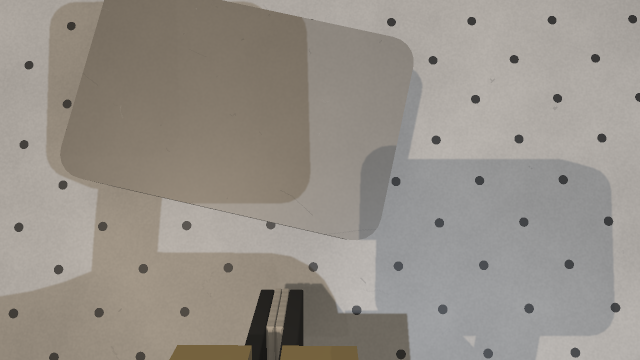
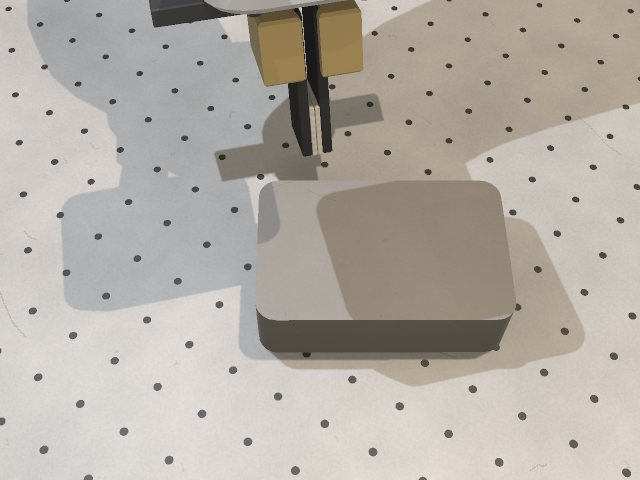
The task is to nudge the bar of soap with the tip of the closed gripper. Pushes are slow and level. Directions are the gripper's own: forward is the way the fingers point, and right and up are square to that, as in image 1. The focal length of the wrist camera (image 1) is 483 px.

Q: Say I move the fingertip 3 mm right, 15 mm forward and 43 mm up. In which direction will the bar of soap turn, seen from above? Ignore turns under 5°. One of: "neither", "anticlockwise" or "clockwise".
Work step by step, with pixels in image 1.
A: The push goes from [282, 326] to [295, 150].
In image 1, it goes mostly up.
The center of mass is at [246, 118].
The push's line passes right of the center of mass.
Pushing up, right of the center of mass, turns it counterclockwise.
Answer: anticlockwise

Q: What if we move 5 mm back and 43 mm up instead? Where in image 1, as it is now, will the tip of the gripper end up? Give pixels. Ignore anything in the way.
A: [279, 164]
